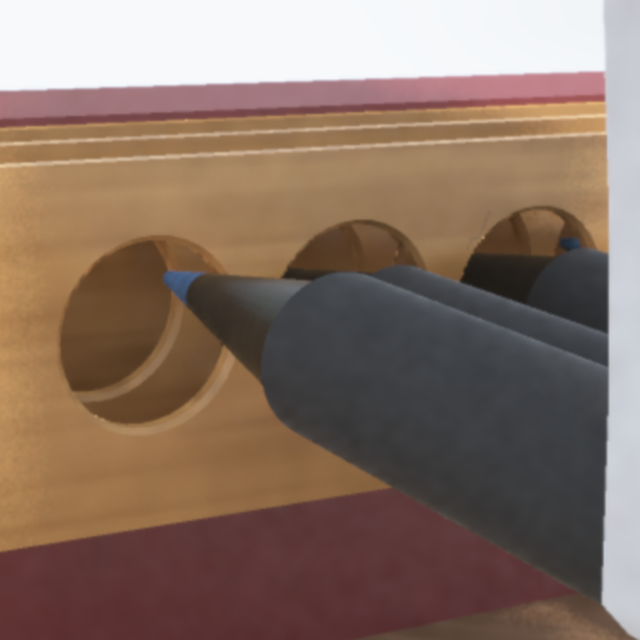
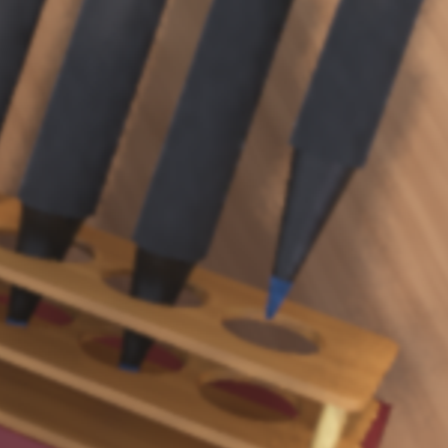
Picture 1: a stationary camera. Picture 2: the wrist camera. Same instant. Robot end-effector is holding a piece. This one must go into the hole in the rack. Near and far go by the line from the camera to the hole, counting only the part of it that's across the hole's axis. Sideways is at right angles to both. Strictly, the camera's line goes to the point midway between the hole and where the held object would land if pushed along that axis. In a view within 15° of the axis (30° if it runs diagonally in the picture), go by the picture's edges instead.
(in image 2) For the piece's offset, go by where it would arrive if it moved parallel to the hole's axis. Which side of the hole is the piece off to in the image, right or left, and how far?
Left, 2 mm

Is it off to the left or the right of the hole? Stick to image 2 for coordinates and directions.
left

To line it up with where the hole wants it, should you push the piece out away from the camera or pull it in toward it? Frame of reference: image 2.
Push out

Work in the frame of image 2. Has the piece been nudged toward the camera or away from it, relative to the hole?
Toward it

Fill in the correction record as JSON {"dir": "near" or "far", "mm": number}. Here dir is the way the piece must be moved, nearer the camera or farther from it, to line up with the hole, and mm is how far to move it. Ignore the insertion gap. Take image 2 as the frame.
{"dir": "far", "mm": 8}
